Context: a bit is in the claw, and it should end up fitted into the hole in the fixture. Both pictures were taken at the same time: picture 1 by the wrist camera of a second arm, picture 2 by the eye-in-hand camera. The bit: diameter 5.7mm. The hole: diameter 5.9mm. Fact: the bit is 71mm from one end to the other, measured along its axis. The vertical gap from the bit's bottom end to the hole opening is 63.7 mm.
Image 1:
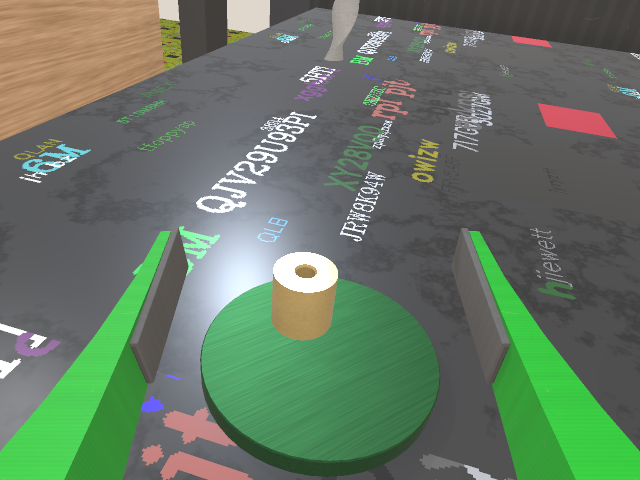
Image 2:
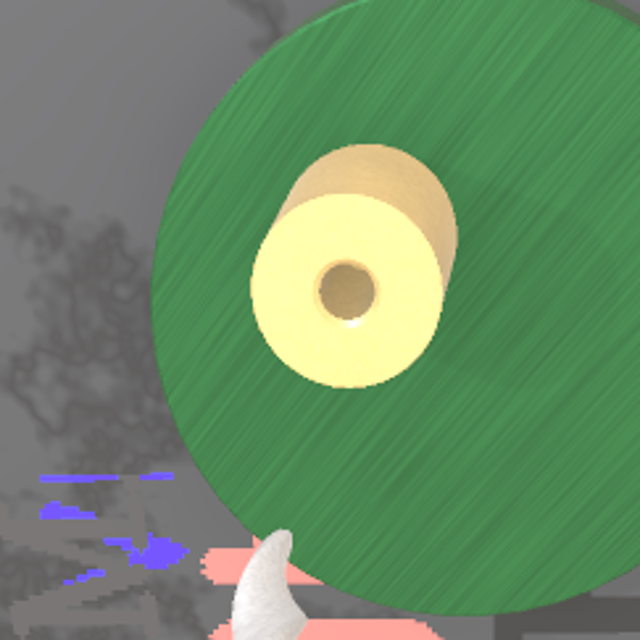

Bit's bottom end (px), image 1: (333, 58)
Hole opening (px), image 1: (305, 271)
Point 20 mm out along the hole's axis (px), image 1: (311, 216)
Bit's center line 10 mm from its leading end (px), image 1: (344, 13)
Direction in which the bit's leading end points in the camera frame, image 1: [-0.22, 0.74, 0.64]
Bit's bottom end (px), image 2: (269, 558)
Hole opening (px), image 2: (346, 293)
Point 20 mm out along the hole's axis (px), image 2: (320, 359)
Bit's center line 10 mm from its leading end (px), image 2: (269, 624)
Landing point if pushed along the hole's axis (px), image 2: (364, 297)
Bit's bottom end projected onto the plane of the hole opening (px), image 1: (311, 273)
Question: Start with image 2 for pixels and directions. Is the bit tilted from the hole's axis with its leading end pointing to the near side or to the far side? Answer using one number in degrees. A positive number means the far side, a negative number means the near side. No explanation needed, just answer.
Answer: -0.3
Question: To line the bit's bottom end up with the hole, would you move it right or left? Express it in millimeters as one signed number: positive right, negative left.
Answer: -2
